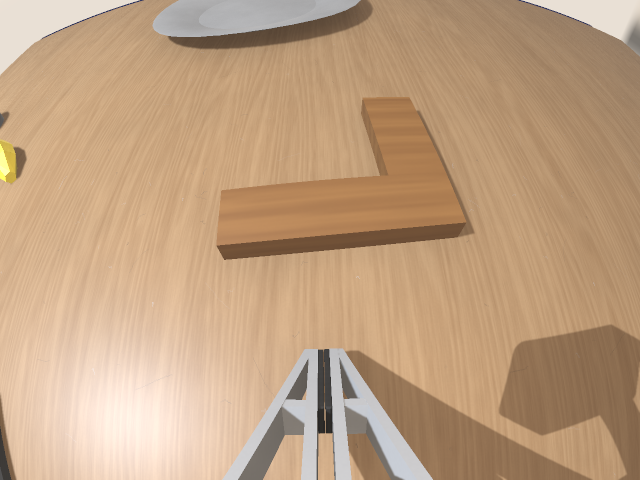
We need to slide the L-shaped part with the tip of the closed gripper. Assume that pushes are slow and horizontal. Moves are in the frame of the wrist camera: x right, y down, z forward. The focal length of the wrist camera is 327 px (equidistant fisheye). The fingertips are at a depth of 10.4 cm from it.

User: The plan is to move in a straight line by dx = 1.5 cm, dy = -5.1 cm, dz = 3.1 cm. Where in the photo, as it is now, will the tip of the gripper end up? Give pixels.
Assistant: (360, 214)

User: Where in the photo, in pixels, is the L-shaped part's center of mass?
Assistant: (366, 180)

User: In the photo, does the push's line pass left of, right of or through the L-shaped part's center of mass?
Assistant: Through it

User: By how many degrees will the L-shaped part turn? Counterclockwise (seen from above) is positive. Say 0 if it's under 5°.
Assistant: 0
